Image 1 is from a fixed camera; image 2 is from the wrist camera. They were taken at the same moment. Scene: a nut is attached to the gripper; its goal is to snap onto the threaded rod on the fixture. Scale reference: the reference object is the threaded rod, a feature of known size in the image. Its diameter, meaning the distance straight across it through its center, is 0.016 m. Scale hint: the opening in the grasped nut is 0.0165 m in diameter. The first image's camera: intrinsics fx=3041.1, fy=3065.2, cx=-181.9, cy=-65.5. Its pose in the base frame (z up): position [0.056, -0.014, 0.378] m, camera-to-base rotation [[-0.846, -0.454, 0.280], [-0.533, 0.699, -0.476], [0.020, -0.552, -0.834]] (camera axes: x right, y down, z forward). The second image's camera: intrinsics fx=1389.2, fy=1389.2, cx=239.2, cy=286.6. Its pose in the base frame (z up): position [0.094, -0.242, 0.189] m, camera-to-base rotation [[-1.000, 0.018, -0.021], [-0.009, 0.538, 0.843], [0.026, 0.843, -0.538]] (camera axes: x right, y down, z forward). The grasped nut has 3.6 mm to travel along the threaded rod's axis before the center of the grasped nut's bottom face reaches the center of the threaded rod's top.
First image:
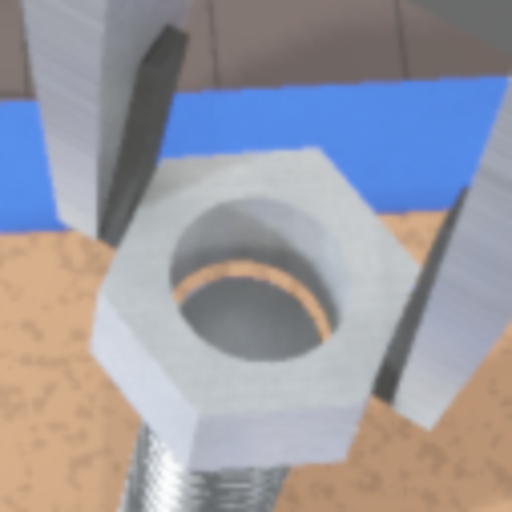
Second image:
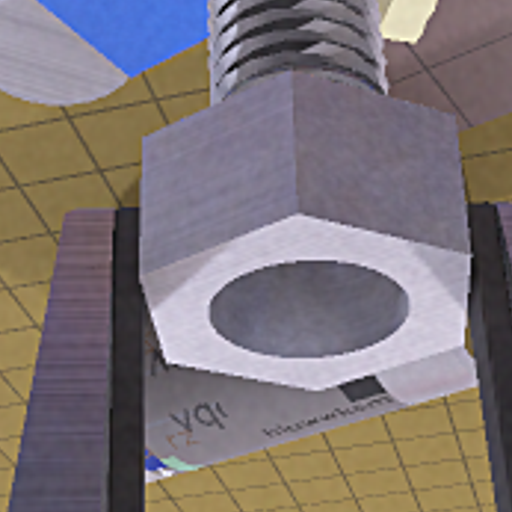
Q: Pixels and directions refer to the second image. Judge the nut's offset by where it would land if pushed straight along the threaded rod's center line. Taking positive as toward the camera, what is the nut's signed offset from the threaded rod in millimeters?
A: -1.4 mm
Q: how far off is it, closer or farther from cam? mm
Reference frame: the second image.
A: farther, 1.4 mm
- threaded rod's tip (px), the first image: [245, 345]
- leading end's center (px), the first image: [244, 340]
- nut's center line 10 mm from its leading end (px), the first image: [255, 295]
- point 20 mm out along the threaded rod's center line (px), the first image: [275, 247]
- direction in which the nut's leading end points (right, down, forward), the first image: [0.01, 0.53, 0.85]
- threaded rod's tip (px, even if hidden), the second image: [300, 132]
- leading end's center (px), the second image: [302, 174]
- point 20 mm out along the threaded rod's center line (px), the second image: [313, 329]
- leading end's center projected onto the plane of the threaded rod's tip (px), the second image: [300, 142]
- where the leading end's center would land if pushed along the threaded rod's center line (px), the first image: [239, 357]
